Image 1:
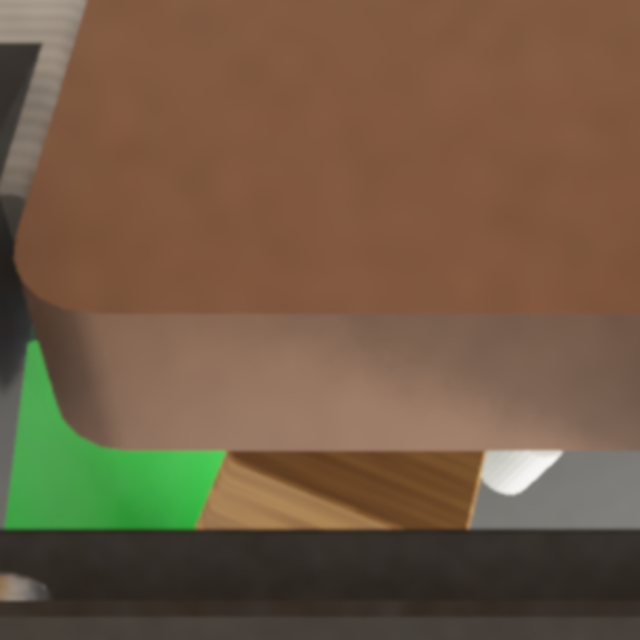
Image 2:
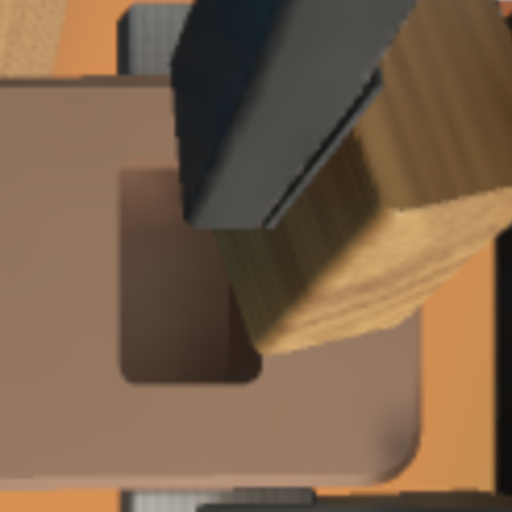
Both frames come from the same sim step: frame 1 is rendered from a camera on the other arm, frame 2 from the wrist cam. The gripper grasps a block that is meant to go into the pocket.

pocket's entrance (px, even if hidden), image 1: [382, 174]
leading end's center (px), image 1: [363, 445]
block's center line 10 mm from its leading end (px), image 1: [335, 500]
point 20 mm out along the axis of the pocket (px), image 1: [387, 327]
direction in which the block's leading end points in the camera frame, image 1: [0.32, -0.75, -0.58]
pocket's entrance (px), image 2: [191, 270]
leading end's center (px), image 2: [289, 219]
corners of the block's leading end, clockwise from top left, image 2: [172, 117], [321, 85], [409, 323], [256, 359]
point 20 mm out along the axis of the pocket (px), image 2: [237, 260]
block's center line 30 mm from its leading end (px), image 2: [411, 68]
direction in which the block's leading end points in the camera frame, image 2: [-0.08, 0.28, 0.96]
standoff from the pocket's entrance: 39.1 mm
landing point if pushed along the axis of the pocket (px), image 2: [189, 246]
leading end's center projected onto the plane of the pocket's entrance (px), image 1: [349, 172]
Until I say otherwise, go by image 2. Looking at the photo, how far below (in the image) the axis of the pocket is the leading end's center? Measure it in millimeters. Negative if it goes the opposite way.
-2.8
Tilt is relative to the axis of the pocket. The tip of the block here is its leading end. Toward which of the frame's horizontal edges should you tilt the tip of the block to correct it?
Toward the top edge
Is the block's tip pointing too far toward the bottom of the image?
Yes
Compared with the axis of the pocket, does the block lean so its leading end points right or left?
left
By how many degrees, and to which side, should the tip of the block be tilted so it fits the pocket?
2° to the right
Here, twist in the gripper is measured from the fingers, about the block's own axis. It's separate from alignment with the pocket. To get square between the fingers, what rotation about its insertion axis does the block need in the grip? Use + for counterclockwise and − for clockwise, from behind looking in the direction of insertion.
-13°
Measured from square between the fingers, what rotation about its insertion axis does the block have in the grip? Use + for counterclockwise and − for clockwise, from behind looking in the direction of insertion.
13°
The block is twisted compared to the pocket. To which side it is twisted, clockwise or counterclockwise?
Counterclockwise
